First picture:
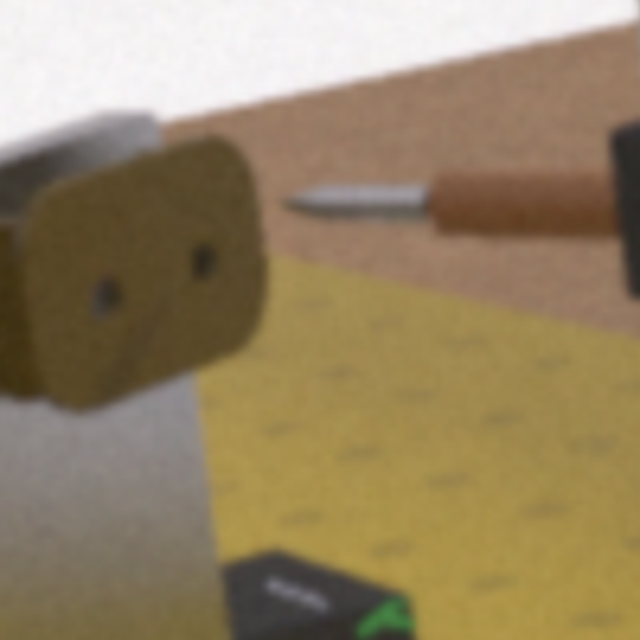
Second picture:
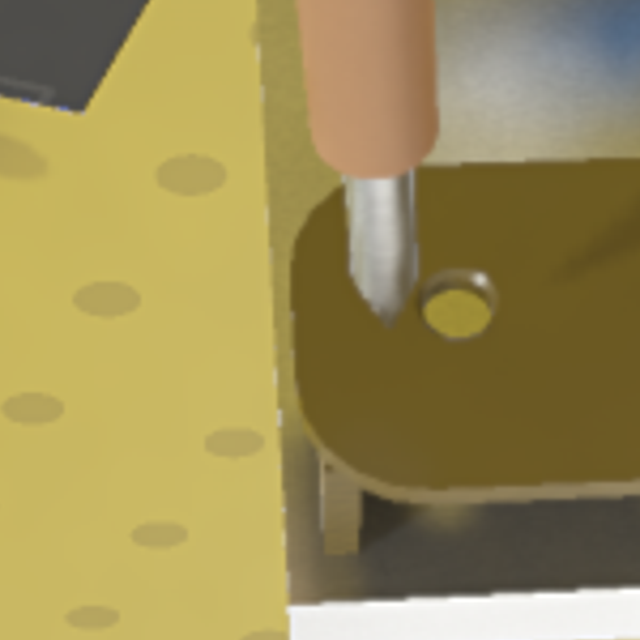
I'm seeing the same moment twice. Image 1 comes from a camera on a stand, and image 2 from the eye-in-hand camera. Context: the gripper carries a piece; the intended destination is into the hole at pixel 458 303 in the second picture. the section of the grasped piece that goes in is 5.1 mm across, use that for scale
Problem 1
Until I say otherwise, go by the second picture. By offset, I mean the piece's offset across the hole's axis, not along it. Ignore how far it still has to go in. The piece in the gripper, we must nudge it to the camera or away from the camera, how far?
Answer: Away from the camera, 8 mm.
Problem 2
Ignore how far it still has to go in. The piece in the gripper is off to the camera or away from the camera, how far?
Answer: To the camera, 8 mm.
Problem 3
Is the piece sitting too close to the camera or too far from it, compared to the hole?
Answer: Too close
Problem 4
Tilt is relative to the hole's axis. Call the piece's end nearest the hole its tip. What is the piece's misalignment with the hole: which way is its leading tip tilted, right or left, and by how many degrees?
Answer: Right, 3 degrees
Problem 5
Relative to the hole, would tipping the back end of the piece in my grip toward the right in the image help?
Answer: Yes
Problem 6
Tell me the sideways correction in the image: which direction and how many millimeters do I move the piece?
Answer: Right, 6 mm
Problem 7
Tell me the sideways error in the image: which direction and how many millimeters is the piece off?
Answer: Left, 6 mm
